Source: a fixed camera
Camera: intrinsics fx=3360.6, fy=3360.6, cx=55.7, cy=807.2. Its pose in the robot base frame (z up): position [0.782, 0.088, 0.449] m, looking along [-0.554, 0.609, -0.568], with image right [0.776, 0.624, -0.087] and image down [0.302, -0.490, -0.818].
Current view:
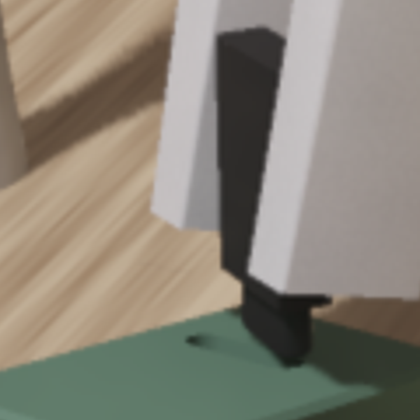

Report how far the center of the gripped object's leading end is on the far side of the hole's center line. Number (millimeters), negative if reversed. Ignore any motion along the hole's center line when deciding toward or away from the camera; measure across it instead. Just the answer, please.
1.7

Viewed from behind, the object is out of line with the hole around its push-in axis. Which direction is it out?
Clockwise

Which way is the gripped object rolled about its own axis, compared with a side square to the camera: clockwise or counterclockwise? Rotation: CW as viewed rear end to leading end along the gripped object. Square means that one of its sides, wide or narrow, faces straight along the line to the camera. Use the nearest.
Counterclockwise

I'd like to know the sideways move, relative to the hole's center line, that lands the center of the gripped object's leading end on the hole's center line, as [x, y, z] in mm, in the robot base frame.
[-1.9, -3.3, 0.8]

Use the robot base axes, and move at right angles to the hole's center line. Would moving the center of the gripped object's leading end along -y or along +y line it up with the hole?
-y

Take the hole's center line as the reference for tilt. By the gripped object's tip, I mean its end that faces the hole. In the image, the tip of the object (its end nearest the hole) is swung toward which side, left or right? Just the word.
right

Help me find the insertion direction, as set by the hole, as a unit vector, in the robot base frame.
[0.00, -0.25, -0.97]

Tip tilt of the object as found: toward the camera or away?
As found, the tip is tilted 6° away from the camera.

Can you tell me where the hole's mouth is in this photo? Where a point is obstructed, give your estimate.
(244, 351)

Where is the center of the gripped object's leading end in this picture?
(276, 338)

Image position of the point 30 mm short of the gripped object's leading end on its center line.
(272, 81)

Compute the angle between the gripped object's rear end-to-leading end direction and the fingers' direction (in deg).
13 degrees

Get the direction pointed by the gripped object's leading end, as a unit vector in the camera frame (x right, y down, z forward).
[0.05, 0.88, 0.48]

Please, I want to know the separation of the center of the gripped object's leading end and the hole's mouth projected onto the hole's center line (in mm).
1.3 mm

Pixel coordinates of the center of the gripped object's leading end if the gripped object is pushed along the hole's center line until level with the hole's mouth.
(275, 350)

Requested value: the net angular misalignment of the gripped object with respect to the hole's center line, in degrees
9 degrees
